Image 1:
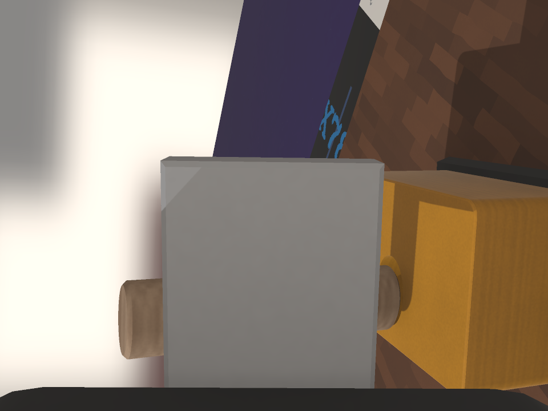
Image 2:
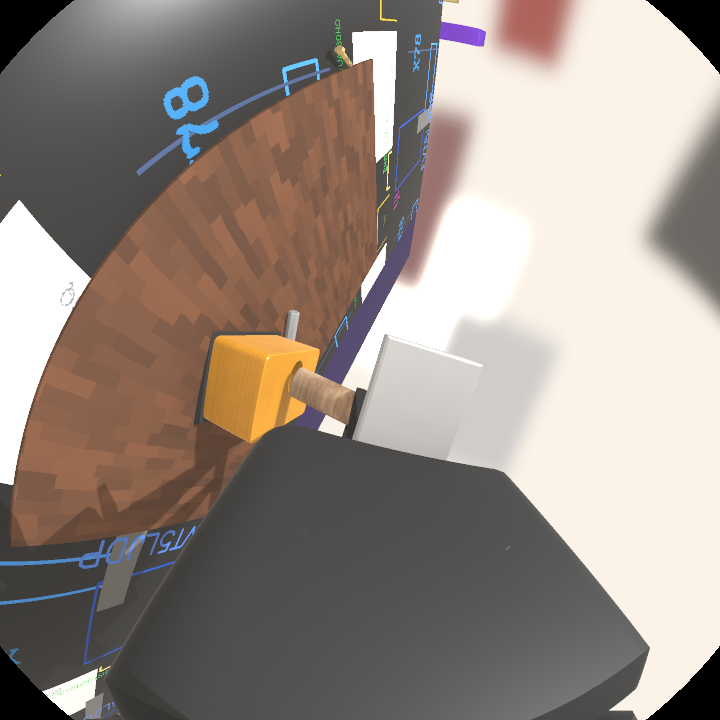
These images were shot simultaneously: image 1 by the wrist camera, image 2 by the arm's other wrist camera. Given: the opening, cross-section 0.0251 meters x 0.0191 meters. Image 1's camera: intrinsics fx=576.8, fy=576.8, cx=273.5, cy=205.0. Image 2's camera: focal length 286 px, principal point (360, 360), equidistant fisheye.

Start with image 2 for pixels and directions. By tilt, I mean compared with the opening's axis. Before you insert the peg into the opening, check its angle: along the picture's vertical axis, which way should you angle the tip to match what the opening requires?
Down
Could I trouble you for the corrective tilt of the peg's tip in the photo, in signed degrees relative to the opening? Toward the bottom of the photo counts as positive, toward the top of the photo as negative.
+5°
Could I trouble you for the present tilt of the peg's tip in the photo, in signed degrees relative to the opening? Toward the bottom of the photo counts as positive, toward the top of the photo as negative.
-5°
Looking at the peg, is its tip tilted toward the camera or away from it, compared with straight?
away
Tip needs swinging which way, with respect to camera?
Toward the camera.
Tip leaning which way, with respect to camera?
Away from the camera.
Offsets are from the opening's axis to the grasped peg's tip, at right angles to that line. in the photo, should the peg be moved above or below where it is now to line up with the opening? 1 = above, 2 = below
1
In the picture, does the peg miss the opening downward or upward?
It misses downward in the picture.
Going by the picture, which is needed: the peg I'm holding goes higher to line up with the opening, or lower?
higher
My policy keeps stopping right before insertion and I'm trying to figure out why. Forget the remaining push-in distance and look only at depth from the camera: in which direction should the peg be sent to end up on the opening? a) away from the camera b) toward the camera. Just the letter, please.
a
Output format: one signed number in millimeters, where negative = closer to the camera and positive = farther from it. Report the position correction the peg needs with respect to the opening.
7.3
